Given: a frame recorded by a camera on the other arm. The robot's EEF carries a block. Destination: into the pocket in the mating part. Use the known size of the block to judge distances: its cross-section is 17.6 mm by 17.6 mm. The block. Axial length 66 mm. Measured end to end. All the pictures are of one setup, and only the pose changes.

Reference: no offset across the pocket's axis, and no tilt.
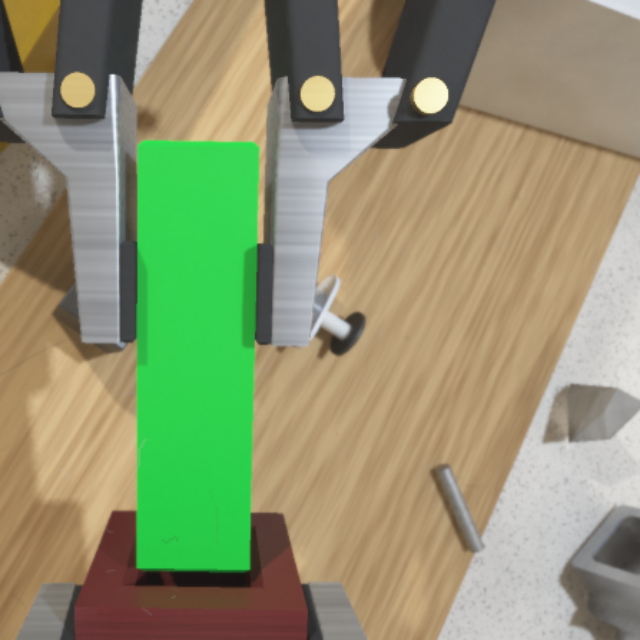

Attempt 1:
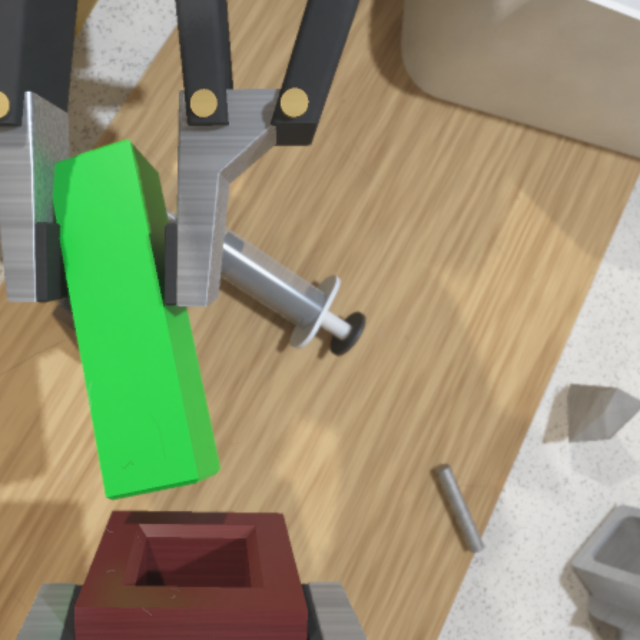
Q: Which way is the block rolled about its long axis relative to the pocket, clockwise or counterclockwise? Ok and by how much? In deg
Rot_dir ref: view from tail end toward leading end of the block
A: clockwise, 12°

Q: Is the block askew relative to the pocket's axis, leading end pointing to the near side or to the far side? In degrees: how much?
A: near side, 18°

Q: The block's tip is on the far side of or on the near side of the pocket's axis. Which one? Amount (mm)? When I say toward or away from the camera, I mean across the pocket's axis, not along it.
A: far side, 13.3 mm

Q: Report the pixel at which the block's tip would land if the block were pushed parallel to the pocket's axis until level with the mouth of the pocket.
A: (167, 519)

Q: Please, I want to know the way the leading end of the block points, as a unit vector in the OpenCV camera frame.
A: [0.21, 0.96, -0.17]
